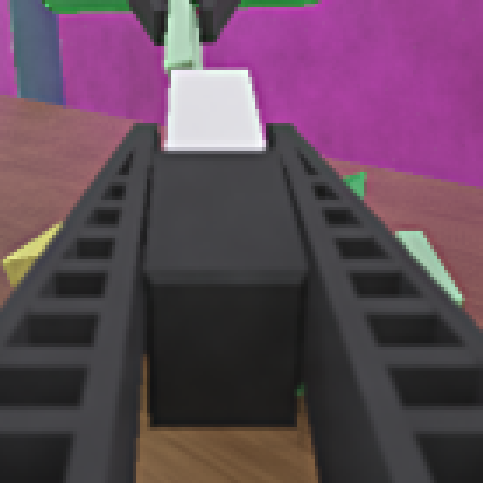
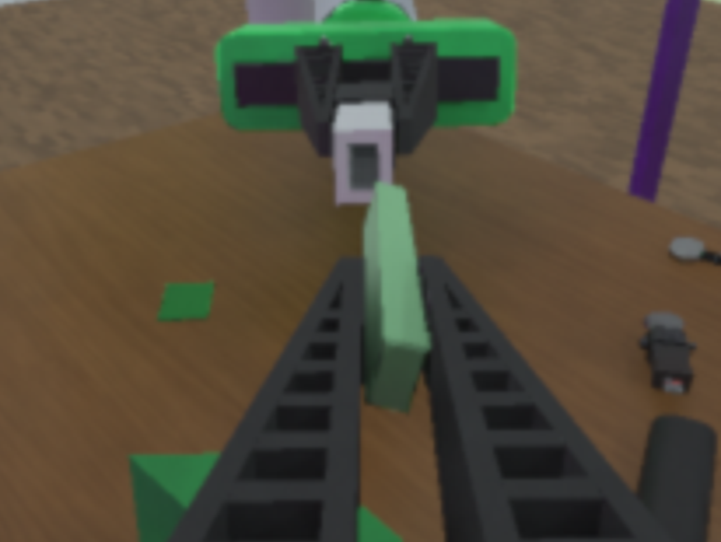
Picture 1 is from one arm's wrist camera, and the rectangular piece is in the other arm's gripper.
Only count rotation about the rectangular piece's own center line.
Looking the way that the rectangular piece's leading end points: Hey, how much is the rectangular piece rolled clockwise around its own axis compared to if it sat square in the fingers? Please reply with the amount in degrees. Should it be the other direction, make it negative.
15
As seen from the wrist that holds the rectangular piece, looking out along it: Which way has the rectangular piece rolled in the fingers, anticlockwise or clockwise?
Clockwise
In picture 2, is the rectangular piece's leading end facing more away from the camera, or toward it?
Away
